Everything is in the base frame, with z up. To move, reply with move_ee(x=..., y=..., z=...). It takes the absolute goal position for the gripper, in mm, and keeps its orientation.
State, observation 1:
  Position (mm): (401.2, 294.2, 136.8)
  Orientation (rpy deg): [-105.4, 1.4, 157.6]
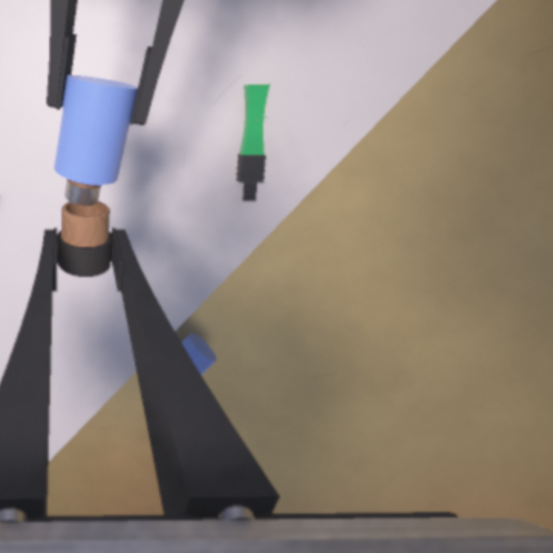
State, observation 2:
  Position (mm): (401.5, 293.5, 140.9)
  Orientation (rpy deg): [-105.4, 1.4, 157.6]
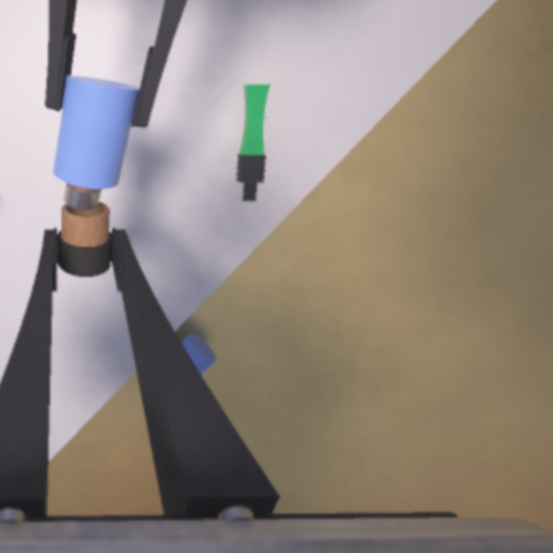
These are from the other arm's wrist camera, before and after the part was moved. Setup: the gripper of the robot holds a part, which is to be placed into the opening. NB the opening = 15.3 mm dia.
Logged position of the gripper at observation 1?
(401.2, 294.2, 136.8)
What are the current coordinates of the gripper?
(401.5, 293.5, 140.9)
